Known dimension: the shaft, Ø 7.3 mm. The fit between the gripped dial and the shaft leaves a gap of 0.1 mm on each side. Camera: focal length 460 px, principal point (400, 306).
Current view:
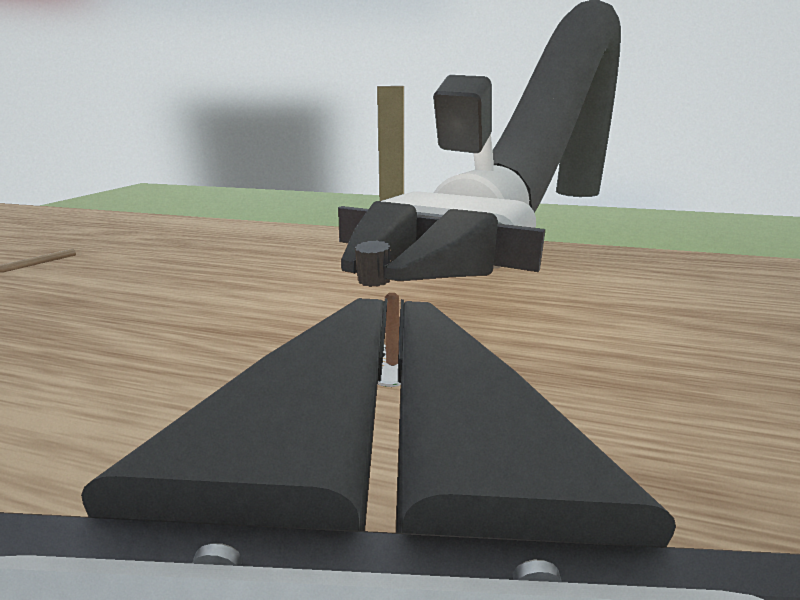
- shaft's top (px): (391, 293)
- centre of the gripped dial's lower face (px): (374, 279)
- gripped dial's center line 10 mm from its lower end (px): (373, 260)
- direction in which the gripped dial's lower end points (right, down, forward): [0.03, 0.88, 0.47]
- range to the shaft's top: 23.1 cm
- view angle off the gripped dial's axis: 65.4°
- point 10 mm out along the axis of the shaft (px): (391, 275)
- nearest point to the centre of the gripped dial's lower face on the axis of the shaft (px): (391, 276)

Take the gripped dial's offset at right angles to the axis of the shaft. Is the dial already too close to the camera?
Yes

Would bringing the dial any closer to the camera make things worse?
Yes

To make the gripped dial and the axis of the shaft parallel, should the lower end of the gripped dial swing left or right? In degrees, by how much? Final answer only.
1.9° left

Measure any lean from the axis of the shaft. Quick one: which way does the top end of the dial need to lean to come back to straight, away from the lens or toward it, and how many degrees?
Away from the lens, 3.5°

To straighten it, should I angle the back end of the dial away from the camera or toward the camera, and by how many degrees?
Away from the camera, 3.5 degrees
